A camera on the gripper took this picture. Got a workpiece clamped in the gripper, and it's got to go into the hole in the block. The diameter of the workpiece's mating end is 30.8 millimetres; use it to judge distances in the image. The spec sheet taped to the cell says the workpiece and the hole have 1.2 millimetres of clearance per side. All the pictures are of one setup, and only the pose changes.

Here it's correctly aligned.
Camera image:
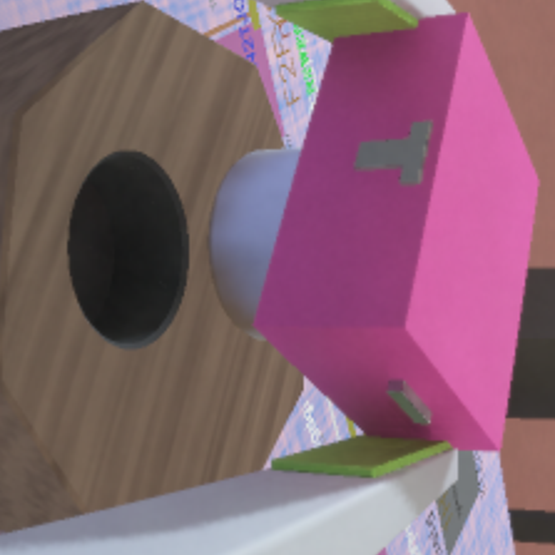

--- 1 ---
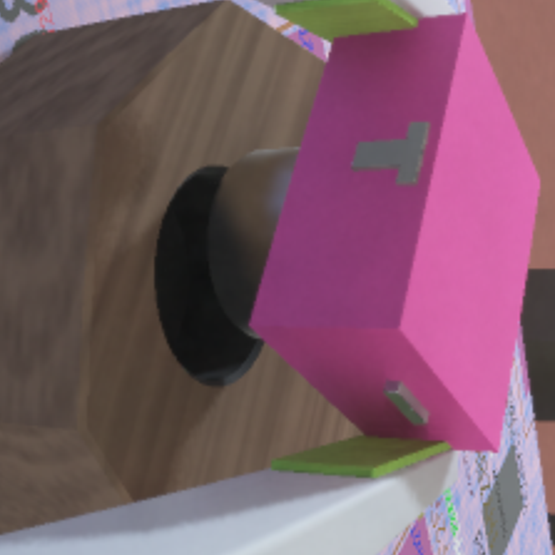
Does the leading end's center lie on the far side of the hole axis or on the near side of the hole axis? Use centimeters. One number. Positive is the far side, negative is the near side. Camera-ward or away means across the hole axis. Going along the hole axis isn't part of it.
0.73
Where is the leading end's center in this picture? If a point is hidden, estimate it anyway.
[257, 244]
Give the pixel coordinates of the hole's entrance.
[220, 275]
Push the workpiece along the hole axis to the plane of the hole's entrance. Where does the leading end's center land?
[244, 245]

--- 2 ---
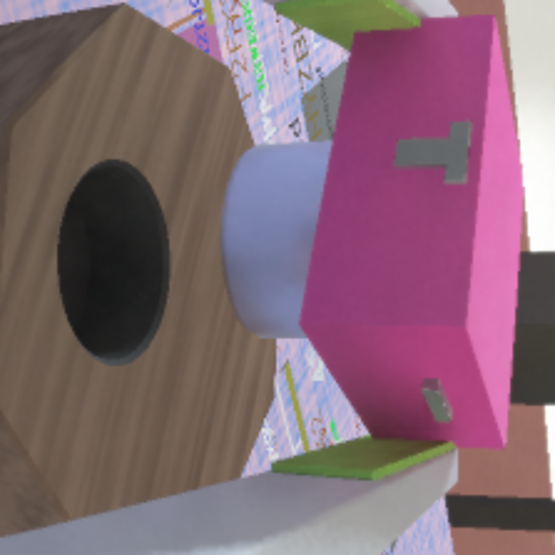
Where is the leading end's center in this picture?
[257, 241]
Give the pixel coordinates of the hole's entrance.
[118, 262]
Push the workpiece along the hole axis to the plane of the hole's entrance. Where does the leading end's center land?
[118, 245]

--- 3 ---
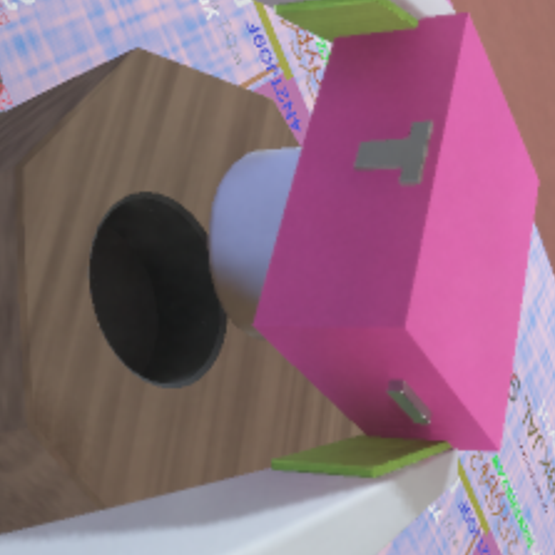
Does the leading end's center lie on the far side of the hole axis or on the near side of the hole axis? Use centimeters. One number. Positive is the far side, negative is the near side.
0.07
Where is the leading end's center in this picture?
[257, 245]
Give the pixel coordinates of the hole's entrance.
[163, 289]
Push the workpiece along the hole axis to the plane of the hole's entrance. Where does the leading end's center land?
[161, 271]

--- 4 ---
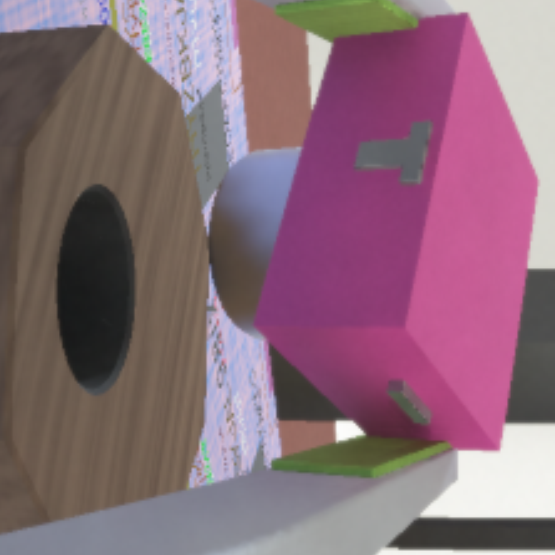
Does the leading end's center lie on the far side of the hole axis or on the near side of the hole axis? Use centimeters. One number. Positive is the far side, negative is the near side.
0.23
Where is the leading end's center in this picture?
[257, 245]
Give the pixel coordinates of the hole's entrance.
[99, 289]
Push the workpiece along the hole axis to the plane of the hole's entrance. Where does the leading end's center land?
[104, 246]

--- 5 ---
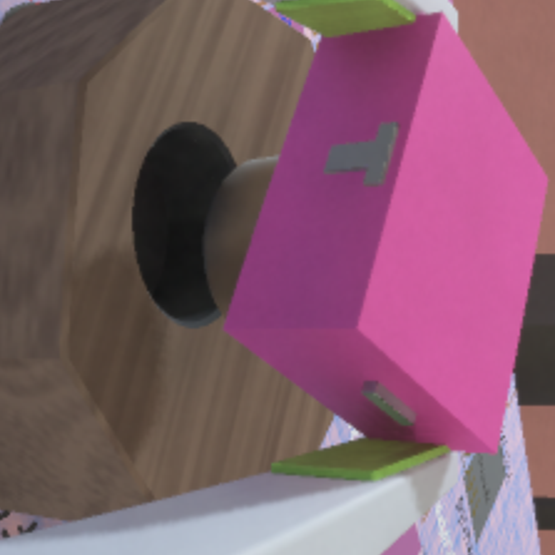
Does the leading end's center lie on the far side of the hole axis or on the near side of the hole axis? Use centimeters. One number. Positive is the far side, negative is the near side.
0.23
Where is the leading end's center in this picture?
[261, 251]
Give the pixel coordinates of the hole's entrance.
[195, 224]
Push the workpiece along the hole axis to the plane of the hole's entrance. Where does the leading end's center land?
[203, 253]

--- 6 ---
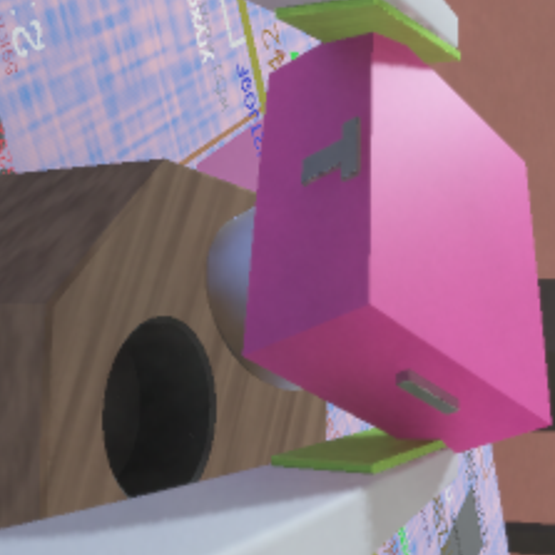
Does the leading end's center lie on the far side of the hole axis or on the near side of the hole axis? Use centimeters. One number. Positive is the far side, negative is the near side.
-0.24
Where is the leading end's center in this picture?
[268, 303]
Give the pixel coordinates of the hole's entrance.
[164, 414]
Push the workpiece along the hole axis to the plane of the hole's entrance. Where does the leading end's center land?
[159, 303]

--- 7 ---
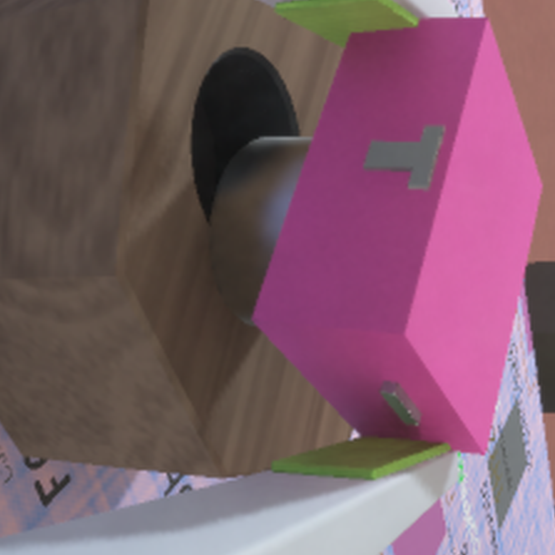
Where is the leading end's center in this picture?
[257, 231]
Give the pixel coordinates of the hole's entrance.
[251, 153]
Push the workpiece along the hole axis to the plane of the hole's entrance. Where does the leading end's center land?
[251, 232]
